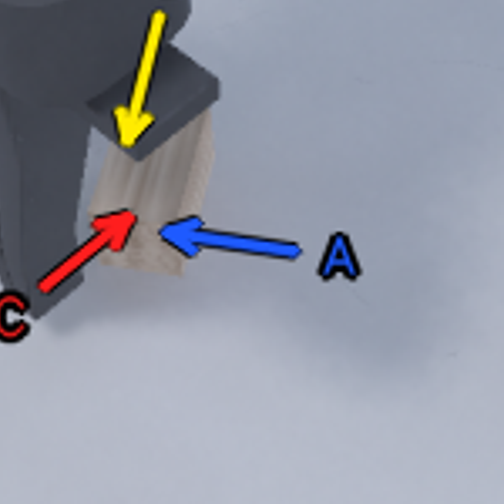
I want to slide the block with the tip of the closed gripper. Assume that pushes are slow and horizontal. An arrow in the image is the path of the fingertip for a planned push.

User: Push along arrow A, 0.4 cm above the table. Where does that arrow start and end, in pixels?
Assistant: From (294, 251) to (167, 232)

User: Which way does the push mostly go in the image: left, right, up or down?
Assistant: left

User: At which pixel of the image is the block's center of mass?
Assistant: (154, 183)

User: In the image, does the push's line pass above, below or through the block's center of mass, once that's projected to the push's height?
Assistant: Below it

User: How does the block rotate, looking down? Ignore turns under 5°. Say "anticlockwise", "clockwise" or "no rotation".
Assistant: clockwise
